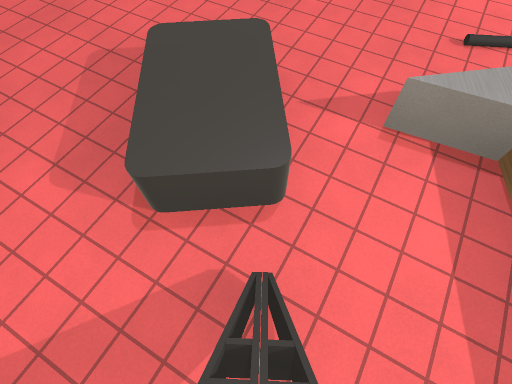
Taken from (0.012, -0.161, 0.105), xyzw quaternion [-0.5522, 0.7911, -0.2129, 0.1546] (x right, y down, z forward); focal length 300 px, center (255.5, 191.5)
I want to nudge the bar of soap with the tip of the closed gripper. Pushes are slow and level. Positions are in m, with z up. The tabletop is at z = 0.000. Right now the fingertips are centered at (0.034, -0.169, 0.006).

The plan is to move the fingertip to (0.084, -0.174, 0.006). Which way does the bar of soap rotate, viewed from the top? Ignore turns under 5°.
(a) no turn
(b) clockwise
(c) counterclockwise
a
